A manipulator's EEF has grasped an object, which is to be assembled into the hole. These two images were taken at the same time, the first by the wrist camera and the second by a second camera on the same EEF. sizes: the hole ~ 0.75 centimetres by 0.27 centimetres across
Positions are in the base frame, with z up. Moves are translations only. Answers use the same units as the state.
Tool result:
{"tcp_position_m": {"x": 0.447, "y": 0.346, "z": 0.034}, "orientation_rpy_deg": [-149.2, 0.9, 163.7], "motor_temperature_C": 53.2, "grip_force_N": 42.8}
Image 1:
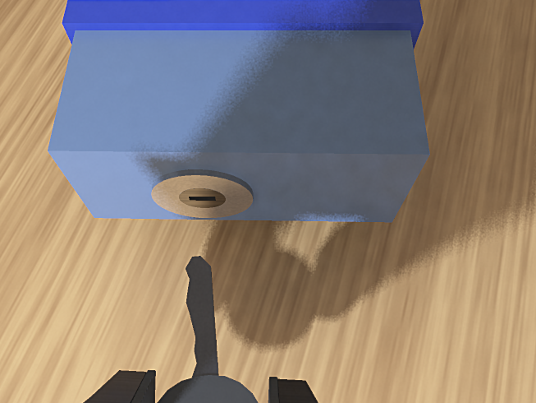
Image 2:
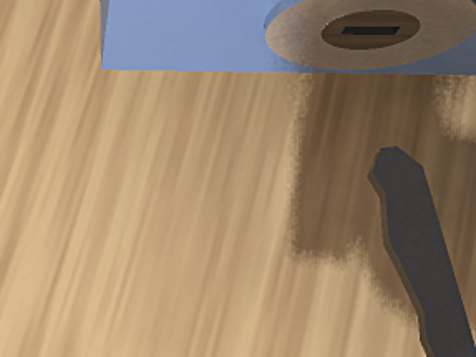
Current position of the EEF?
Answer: {"x": 0.447, "y": 0.346, "z": 0.034}
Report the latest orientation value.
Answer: [-149.2, 0.9, 163.7]
